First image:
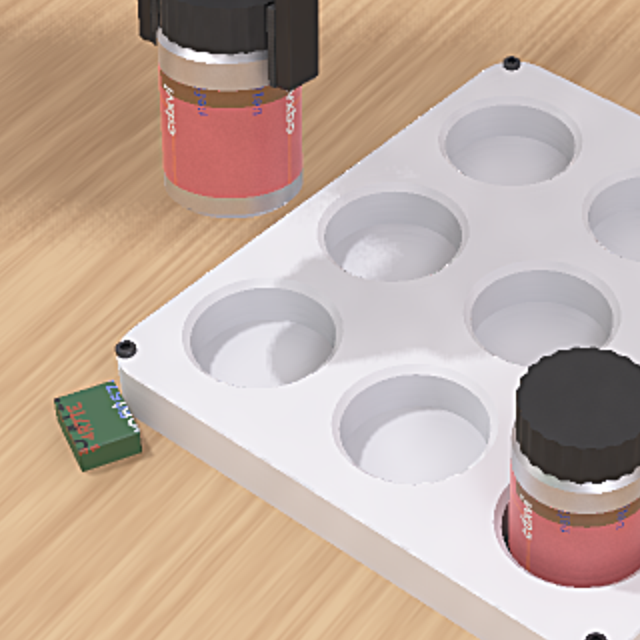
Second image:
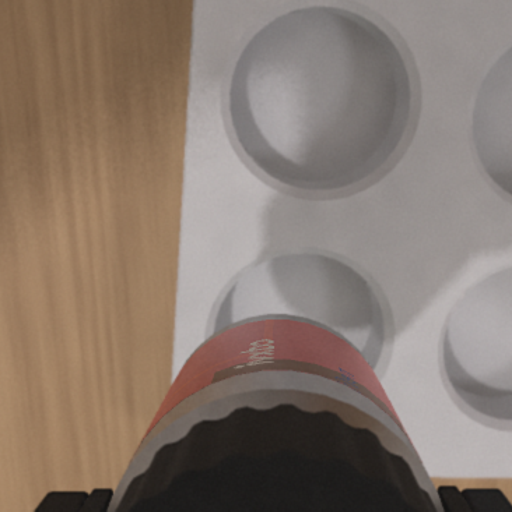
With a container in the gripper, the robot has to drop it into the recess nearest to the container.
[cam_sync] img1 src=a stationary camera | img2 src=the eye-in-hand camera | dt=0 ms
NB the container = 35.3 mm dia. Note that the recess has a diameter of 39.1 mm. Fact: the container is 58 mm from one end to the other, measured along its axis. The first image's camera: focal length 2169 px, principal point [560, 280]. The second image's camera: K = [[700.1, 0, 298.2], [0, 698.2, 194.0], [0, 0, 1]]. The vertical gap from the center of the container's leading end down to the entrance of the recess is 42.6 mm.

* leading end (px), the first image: [234, 188]
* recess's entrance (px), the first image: [262, 331]
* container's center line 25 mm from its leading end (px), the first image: [231, 101]
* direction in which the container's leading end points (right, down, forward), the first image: [-0.05, 0.86, 0.51]
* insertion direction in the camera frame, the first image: [-0.03, 0.74, 0.67]
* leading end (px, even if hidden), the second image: [276, 420]
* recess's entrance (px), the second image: [301, 339]
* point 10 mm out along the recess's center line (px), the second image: [307, 358]
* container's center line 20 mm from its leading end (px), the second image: [276, 469]
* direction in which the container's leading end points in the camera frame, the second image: [-0.03, -0.01, 1.00]
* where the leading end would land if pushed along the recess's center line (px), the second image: [259, 324]
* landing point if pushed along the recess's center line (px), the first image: [244, 309]
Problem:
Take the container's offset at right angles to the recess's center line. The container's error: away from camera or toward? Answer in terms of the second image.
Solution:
Toward the camera.
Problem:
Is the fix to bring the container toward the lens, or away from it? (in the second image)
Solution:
Away from the lens, 6.1 mm.
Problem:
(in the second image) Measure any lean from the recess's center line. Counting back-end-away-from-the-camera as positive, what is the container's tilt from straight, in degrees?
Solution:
-11 degrees
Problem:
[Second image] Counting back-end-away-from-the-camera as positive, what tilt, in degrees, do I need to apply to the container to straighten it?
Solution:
11 degrees
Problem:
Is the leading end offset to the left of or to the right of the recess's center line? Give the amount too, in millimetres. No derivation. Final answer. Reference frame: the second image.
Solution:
8.2 mm left
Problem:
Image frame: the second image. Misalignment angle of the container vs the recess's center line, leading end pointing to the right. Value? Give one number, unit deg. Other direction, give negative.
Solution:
3
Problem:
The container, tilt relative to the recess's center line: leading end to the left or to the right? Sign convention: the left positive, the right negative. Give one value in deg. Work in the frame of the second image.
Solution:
-3
